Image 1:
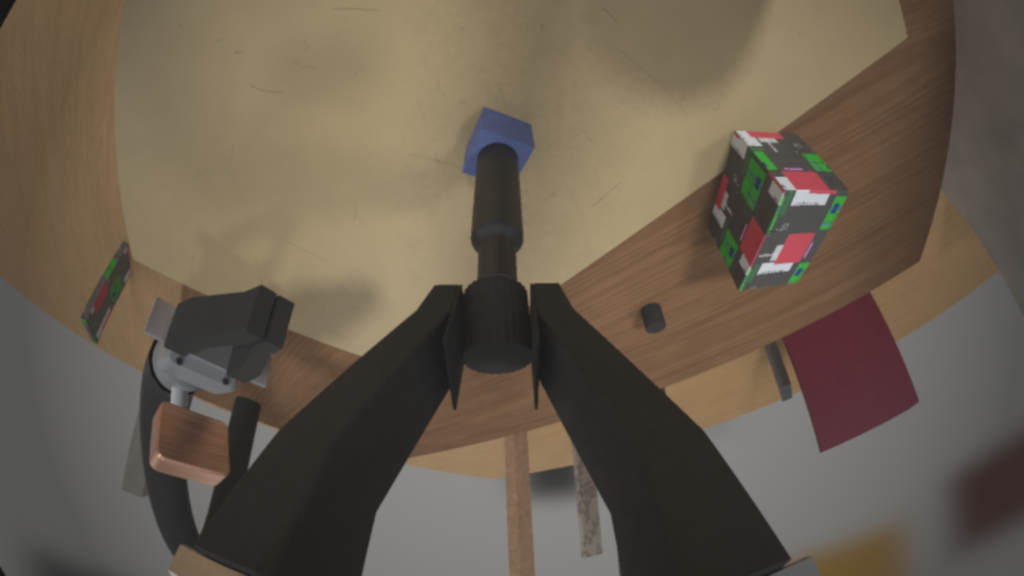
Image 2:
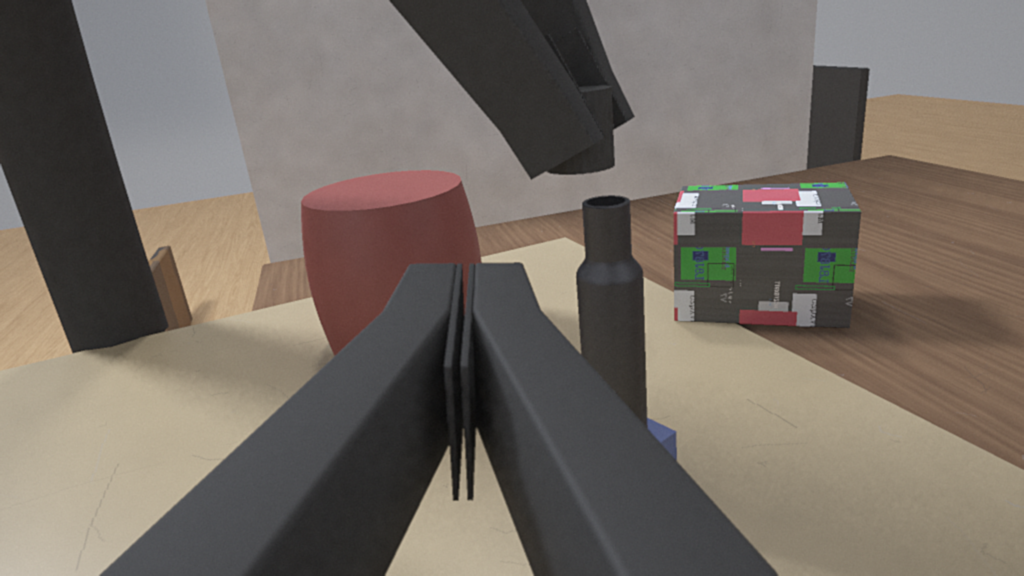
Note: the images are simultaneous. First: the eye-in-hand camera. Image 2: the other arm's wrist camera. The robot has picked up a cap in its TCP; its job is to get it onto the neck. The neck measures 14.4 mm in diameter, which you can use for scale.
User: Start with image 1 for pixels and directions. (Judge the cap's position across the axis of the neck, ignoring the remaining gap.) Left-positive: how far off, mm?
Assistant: 1 mm
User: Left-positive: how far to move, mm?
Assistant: -1 mm
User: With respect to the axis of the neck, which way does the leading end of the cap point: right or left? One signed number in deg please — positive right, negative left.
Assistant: -1
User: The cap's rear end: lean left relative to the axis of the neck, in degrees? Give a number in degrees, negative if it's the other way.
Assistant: -1
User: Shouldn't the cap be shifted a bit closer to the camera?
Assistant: No
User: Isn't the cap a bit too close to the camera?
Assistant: Yes
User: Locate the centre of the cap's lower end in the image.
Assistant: [495, 296]
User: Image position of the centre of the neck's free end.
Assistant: [497, 285]
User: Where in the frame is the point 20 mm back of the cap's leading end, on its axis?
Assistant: [497, 351]
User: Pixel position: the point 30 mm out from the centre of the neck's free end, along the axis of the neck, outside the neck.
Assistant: [498, 363]
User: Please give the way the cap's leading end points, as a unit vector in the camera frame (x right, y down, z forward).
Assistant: [-0.07, -0.80, 0.60]
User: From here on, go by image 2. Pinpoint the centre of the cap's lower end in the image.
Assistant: [580, 167]
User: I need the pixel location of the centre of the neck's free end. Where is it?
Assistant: [605, 201]
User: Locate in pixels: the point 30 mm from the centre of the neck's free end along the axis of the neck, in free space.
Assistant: [600, 97]
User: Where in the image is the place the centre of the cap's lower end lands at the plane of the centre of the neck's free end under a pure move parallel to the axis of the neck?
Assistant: [582, 200]
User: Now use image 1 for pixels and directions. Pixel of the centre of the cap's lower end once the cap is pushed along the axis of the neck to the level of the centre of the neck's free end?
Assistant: [495, 272]
